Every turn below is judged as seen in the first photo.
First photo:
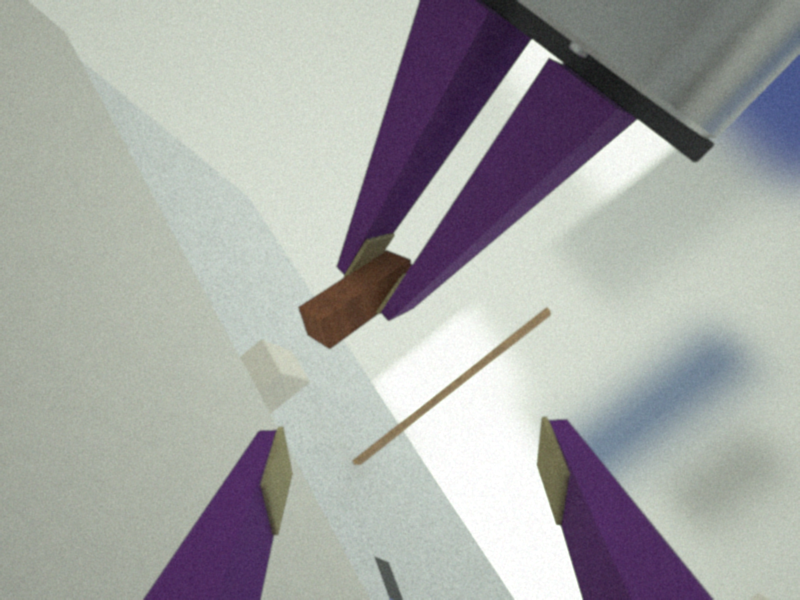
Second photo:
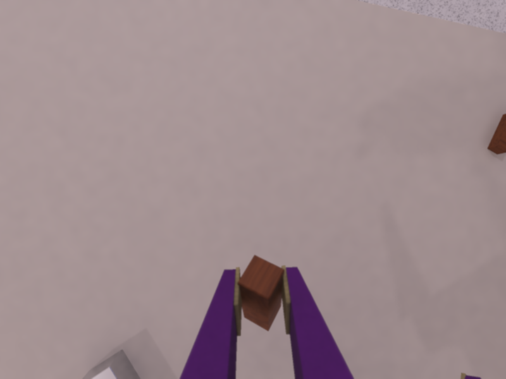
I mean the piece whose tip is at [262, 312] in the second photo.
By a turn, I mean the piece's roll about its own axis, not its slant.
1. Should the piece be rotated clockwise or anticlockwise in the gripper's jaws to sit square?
clockwise
